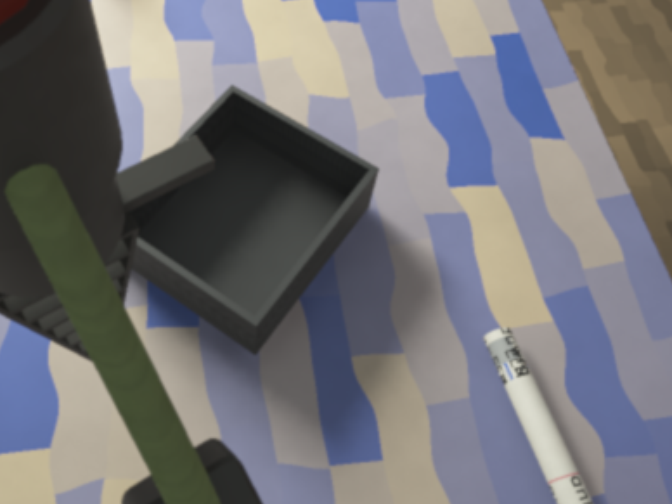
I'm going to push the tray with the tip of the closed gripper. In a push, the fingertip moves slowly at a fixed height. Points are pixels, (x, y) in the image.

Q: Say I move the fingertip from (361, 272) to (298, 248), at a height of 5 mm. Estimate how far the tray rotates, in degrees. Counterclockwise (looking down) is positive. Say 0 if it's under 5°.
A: 0
